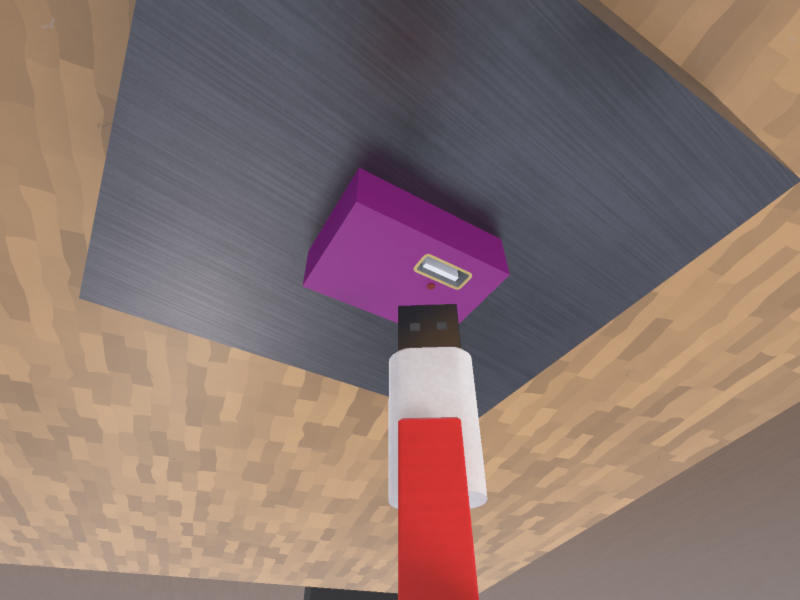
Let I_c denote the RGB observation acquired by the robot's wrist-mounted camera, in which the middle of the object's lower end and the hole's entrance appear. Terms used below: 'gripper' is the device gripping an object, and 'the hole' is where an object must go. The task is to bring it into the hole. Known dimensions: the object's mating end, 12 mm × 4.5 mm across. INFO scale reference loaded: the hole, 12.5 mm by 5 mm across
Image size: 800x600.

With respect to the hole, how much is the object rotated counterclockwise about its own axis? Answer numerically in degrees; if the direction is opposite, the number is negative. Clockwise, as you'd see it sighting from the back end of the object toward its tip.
34
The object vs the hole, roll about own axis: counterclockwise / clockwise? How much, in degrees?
counterclockwise, 34°
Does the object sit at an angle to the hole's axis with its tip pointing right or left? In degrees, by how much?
right, 1°
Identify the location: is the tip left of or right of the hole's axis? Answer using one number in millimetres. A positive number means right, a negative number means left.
-4
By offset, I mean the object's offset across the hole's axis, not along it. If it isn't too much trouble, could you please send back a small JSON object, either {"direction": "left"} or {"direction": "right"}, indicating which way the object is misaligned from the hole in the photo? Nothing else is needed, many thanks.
{"direction": "left"}
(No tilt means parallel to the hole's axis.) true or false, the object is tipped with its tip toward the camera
true
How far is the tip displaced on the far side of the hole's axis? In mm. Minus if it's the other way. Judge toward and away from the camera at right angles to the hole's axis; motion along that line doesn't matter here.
-7
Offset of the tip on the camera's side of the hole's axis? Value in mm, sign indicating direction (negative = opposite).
7
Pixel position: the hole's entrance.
(443, 272)
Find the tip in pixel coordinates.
(427, 310)
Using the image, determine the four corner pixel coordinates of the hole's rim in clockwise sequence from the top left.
(427, 255), (470, 275), (458, 287), (415, 269)
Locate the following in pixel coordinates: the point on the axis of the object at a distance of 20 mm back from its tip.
(432, 397)
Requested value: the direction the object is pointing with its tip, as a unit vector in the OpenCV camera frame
[0.00, -0.78, 0.63]
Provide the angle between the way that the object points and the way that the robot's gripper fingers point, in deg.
5°
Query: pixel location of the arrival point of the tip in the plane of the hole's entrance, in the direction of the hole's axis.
(423, 252)
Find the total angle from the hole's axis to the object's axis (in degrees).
4°
